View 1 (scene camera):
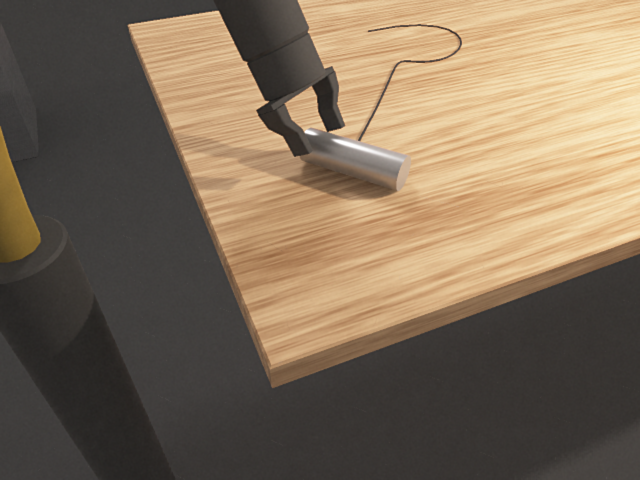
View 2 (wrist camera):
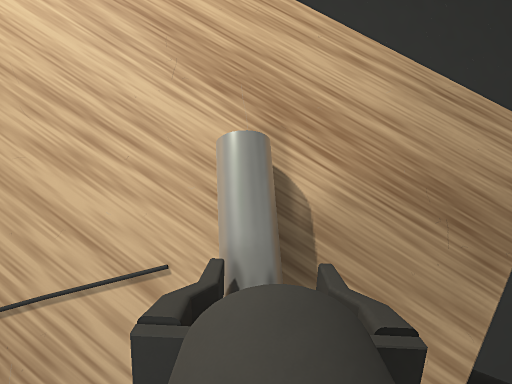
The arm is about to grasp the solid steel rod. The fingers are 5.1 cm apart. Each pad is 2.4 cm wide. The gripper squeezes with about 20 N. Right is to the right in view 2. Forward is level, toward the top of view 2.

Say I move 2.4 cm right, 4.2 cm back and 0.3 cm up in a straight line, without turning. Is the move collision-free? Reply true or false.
false
